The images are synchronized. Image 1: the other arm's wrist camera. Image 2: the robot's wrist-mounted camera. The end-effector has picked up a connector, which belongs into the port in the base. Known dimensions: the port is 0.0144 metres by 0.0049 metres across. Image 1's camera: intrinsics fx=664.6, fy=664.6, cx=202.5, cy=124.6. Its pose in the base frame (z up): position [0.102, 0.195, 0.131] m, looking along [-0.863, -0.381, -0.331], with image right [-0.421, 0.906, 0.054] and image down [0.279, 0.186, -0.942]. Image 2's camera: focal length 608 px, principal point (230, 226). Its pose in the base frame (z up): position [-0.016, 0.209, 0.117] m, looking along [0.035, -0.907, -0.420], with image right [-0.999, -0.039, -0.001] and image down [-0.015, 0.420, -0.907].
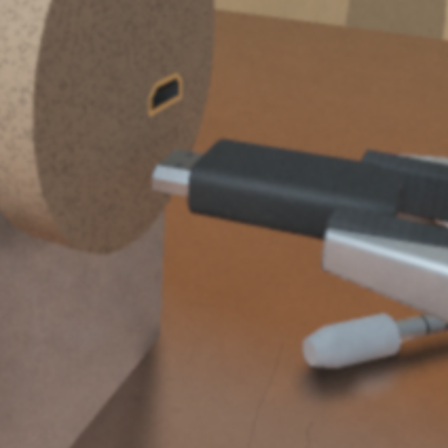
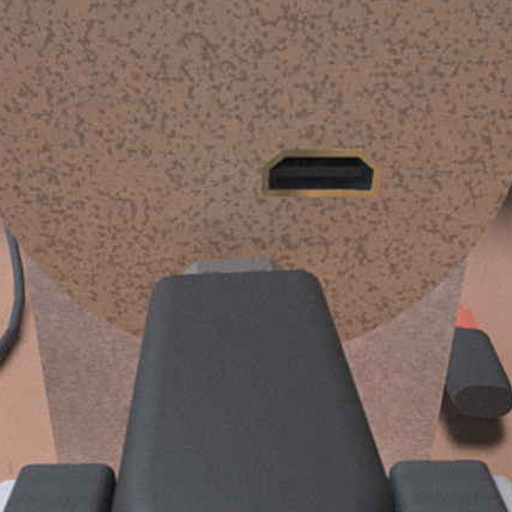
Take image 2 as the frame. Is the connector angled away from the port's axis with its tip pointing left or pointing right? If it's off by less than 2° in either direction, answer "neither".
left
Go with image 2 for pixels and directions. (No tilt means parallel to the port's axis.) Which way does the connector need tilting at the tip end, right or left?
Right
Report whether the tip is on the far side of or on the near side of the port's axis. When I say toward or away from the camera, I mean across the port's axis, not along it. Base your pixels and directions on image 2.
far side
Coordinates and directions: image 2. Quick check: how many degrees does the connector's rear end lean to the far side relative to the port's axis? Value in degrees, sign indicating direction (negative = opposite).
-1
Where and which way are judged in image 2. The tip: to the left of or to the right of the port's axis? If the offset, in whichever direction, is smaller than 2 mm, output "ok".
left
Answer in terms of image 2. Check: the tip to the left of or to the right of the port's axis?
left
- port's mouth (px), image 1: (166, 92)
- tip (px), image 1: (165, 166)
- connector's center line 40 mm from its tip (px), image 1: (356, 201)
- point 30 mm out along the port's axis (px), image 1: (294, 115)
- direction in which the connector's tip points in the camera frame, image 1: [-0.93, -0.15, 0.33]
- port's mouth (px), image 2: (321, 173)
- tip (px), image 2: (233, 272)
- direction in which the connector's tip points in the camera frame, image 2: [-0.03, -0.40, 0.92]
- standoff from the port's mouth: 6.4 mm
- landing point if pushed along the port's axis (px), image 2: (234, 251)
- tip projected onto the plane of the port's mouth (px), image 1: (139, 160)
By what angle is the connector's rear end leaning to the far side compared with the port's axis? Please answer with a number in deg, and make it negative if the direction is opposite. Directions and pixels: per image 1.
+2
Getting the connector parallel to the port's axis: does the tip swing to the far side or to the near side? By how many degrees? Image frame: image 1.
far side, 2°
